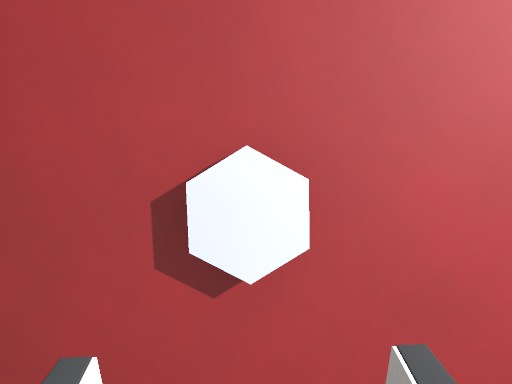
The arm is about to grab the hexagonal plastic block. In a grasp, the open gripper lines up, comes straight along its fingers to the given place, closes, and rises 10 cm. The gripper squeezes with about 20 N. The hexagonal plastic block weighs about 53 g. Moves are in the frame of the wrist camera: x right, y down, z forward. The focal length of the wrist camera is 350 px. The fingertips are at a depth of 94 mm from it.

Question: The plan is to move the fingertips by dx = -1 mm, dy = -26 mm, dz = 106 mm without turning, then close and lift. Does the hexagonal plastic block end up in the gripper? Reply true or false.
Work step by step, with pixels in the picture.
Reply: Open fingertips: (182, 232) and (316, 229)
Their height above the table: 9 mm
Way in: clear.
The fingers overlap it by 8 mm from their tips.
Width at the pads: 67 mm
Once gripped, the pads press on it head-on.
Weight: about 53 g
Center of mass: (248, 214)
The pads can hold that.
Answer: true
